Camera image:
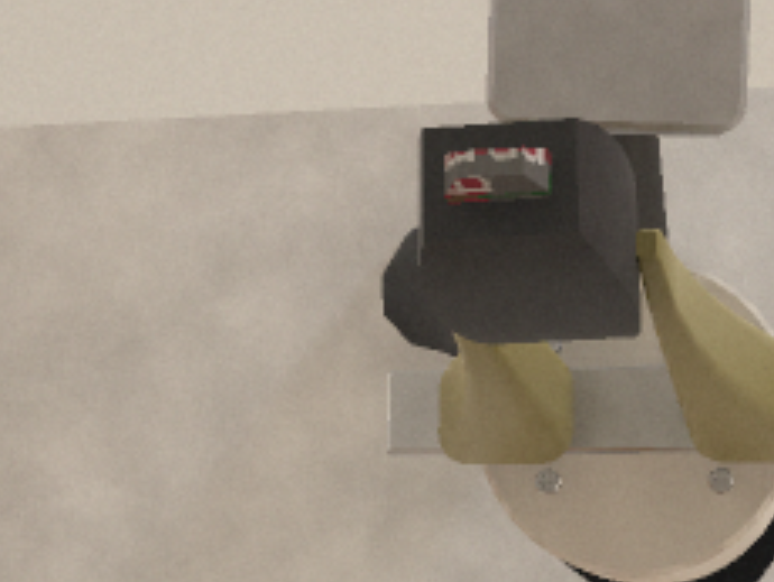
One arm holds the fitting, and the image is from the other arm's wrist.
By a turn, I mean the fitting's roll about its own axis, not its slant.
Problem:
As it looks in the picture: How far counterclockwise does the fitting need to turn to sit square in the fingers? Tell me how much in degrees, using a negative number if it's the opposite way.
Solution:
-1.9
